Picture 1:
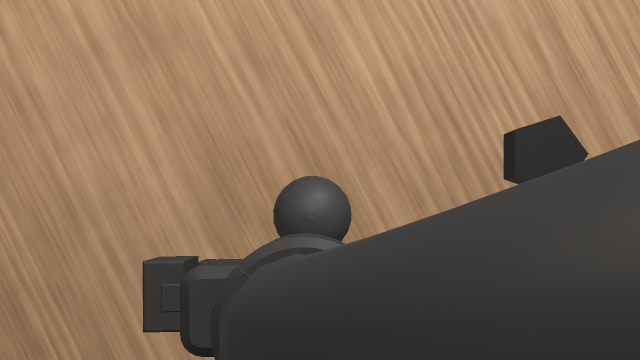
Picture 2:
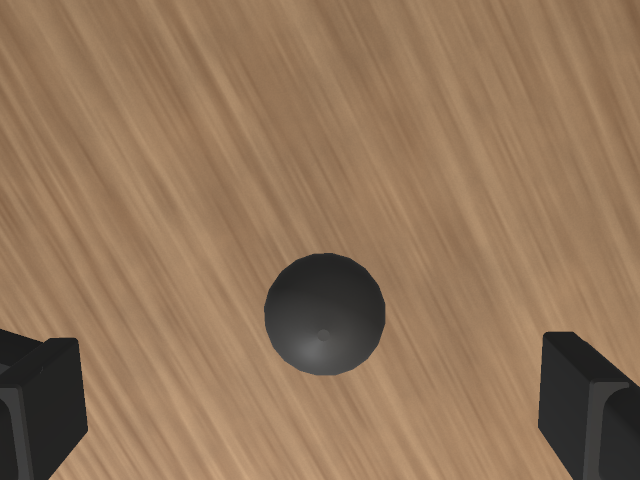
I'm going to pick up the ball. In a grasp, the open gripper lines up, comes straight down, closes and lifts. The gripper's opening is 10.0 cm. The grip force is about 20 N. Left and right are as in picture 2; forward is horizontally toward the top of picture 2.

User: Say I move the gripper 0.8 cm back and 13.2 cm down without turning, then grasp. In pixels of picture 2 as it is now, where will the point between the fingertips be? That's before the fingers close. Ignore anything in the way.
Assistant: (322, 270)

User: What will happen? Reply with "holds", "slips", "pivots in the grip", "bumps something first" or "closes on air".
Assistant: slips
